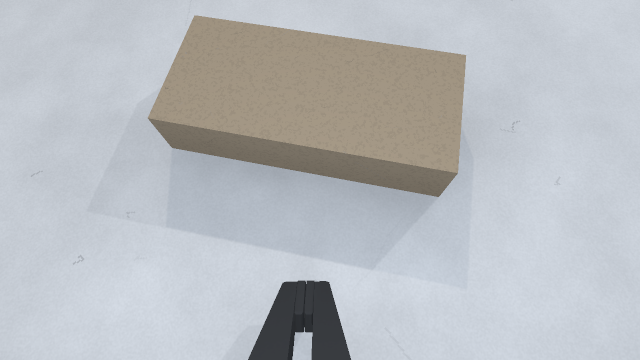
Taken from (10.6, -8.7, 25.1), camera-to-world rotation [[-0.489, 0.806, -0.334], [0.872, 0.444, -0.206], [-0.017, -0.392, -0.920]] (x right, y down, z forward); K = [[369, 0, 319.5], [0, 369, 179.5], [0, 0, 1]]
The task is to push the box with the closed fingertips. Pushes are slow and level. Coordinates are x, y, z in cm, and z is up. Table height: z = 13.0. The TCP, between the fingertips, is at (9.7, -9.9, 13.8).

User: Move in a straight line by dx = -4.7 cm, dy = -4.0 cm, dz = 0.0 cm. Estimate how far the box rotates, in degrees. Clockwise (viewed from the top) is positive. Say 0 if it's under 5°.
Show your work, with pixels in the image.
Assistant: The push goes from (306, 288) to (276, 116).
In the image, it goes mostly up.
The center of mass is at (313, 103).
The push's line passes left of the center of mass.
Pushing up, left of the center of mass, turns it clockwise.
Answer: 17
